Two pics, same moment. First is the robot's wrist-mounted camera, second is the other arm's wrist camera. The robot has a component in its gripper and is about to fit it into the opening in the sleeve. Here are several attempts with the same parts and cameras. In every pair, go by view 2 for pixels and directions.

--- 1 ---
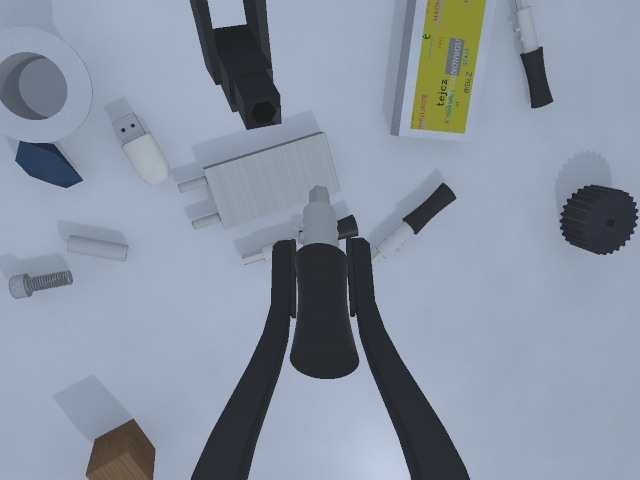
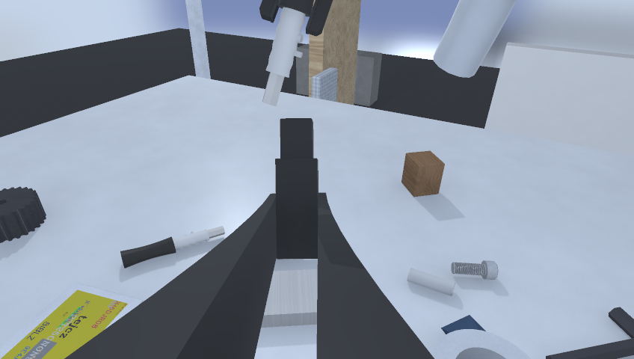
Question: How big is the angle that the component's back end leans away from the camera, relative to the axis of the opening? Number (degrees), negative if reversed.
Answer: -16
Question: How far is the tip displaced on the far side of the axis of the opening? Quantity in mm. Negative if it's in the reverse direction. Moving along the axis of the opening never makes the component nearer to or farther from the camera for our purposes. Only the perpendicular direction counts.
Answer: 26.8
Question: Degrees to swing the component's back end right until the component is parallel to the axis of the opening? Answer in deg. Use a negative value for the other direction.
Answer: -16
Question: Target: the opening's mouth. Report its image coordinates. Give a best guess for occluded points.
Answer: [297, 120]
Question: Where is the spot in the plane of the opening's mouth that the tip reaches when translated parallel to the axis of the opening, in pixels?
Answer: [269, 129]

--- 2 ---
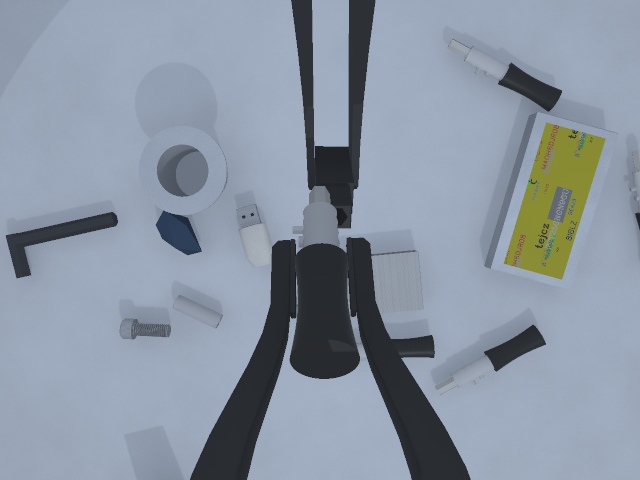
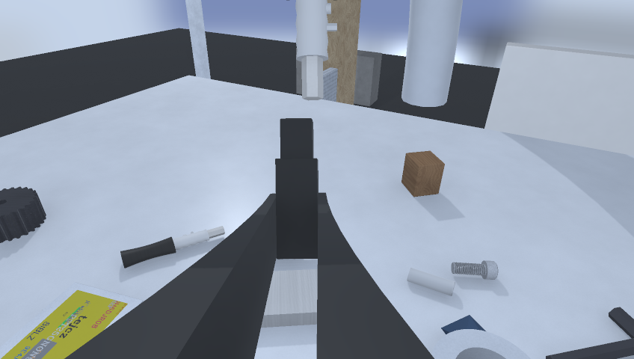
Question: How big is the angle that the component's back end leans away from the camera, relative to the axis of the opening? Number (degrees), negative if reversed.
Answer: 0
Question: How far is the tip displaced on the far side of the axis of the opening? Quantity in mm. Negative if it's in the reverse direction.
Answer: -11.7
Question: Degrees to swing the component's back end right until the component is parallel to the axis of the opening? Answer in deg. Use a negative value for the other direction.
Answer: 0
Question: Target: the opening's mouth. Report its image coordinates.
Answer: [297, 120]
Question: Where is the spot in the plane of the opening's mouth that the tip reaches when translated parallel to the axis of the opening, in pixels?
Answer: [312, 114]

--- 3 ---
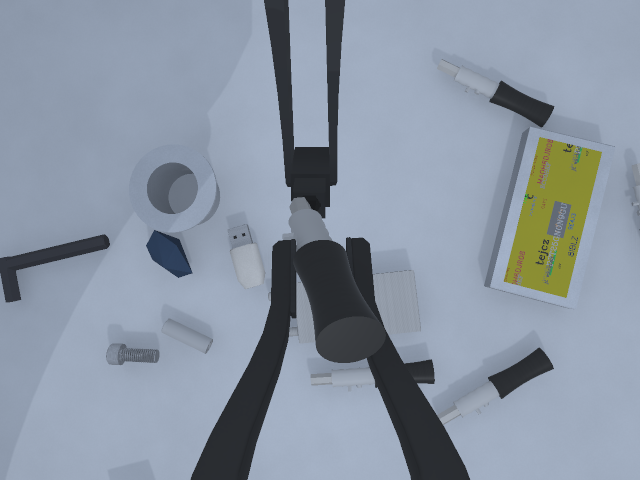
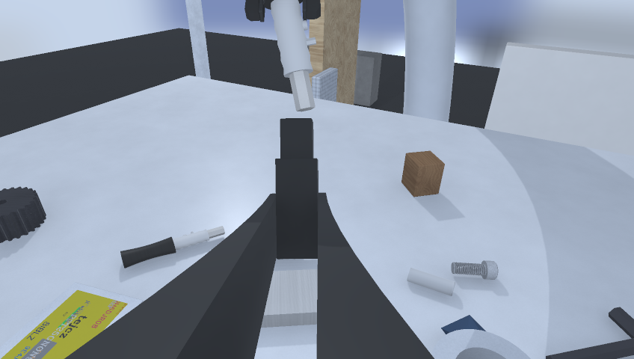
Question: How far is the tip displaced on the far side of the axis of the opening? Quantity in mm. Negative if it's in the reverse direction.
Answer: -1.6
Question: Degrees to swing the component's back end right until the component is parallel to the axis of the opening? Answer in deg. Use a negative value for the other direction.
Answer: 11
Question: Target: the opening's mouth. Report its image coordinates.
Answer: [297, 120]
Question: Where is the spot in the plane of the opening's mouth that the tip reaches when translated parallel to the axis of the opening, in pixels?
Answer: [305, 119]

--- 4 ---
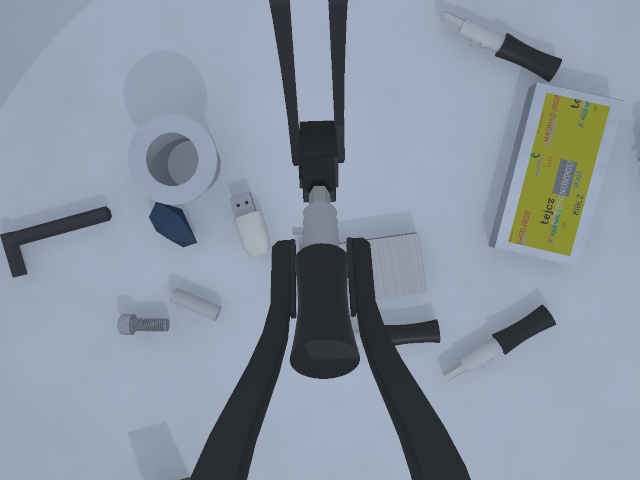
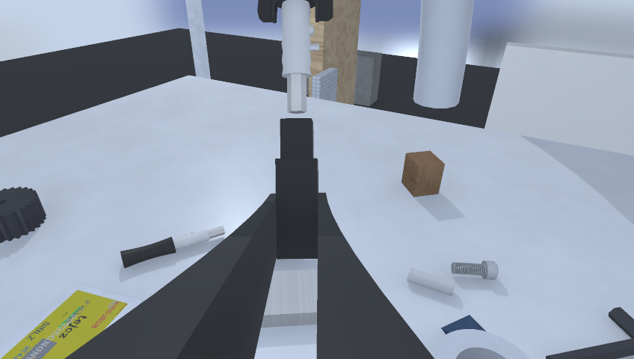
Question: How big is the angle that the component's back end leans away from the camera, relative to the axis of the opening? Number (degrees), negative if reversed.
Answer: 0
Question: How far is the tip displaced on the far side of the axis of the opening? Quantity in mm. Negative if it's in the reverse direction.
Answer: 0.0
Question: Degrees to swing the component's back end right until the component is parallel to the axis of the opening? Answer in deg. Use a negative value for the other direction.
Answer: 0
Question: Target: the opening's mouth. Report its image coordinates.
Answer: [297, 120]
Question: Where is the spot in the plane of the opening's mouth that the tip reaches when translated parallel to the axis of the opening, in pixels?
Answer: [297, 120]

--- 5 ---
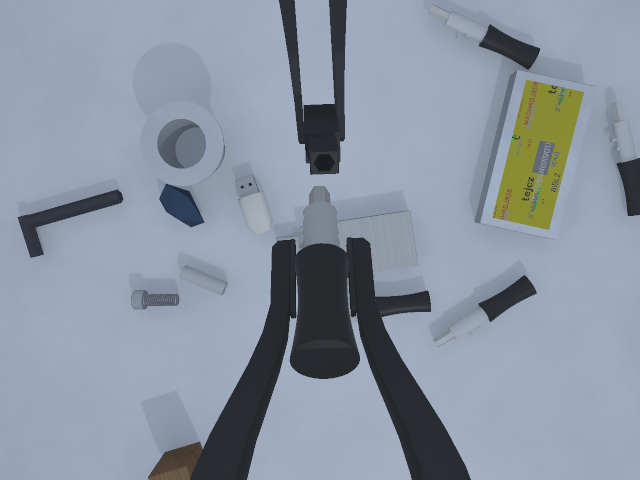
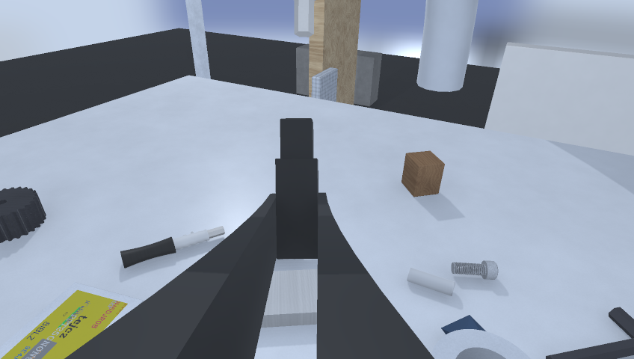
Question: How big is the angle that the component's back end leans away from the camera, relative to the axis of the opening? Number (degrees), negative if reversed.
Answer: -1
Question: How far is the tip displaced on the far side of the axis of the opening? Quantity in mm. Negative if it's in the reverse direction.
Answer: -2.8
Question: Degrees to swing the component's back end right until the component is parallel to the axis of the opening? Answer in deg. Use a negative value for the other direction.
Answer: -1
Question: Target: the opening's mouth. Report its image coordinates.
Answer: [297, 120]
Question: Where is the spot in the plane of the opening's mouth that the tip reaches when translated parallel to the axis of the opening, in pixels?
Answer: [304, 118]
